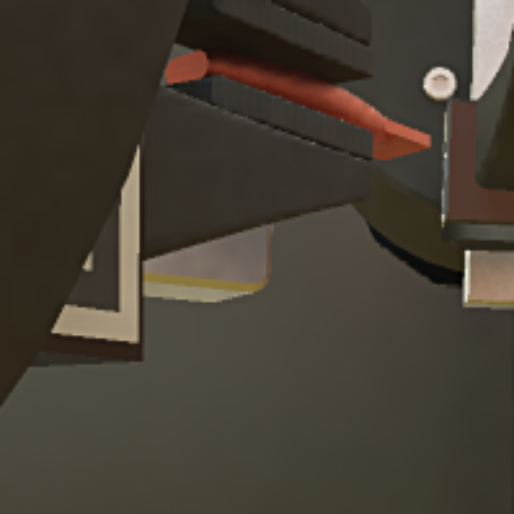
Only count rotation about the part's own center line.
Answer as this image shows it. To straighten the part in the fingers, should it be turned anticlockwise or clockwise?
Clockwise
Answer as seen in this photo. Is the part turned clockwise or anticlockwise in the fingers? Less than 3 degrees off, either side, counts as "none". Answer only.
Anticlockwise
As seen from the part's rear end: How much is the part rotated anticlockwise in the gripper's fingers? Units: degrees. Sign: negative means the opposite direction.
7
